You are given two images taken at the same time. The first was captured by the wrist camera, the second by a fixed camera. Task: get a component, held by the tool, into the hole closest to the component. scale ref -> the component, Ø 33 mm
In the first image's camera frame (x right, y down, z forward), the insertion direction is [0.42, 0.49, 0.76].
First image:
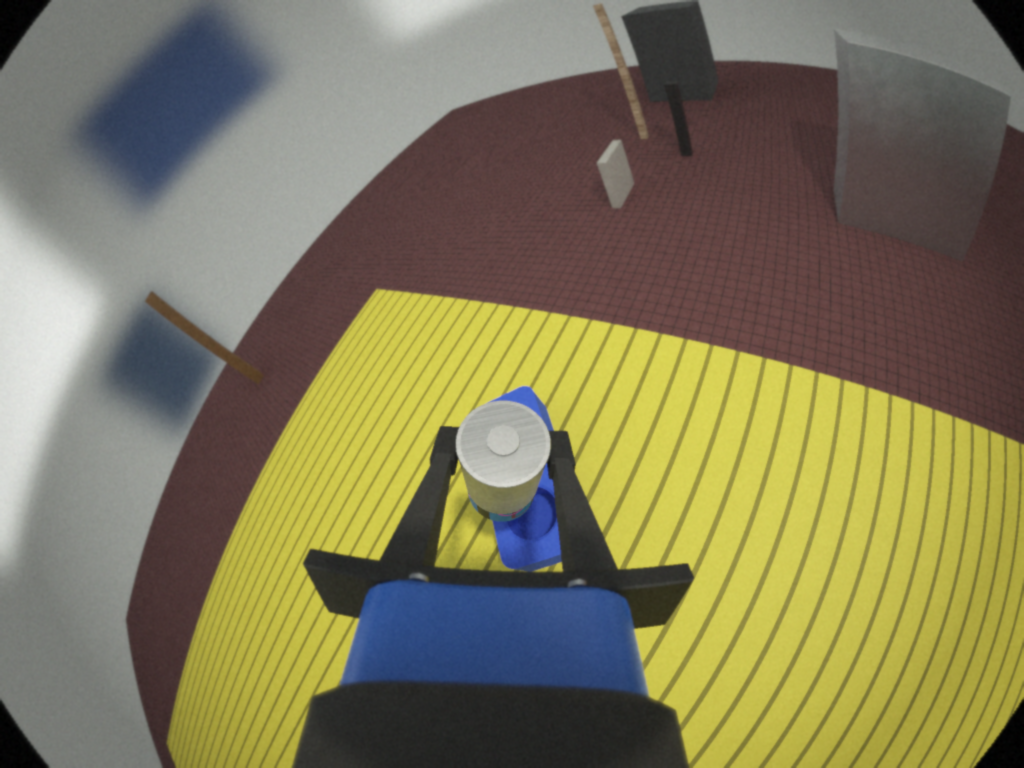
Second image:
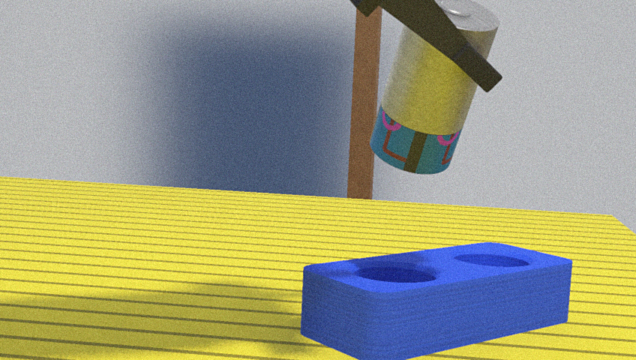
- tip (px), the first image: (501, 489)
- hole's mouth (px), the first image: (530, 512)
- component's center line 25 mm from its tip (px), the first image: (502, 473)
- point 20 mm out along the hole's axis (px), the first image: (516, 505)
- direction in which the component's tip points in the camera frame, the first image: [-0.04, 0.53, 0.85]
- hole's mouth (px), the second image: (394, 271)
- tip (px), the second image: (409, 151)
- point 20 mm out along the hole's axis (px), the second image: (397, 223)
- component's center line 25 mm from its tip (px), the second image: (427, 96)
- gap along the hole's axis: 49.6 mm
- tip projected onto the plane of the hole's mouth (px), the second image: (402, 274)
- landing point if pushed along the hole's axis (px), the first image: (538, 510)
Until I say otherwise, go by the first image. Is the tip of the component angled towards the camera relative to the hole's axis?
no
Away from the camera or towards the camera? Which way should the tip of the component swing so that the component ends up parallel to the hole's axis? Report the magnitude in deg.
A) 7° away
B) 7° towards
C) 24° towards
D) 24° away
C
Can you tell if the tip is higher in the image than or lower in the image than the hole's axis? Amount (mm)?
3.5 mm higher
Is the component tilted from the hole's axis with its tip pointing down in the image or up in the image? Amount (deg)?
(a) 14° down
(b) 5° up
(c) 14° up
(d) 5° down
a
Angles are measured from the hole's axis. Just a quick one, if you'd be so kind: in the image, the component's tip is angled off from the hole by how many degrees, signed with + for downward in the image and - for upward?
+14°
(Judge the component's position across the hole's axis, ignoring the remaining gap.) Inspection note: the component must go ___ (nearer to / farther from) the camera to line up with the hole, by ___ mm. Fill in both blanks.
Farther from, 3.9 mm
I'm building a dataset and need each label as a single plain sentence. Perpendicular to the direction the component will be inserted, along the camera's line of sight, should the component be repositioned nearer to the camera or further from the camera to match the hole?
It should be repositioned further from the camera.
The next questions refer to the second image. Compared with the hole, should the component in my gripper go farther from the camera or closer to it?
It should go farther from the camera.
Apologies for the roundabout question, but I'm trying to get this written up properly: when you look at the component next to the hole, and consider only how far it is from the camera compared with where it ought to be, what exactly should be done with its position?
Move it farther from the camera
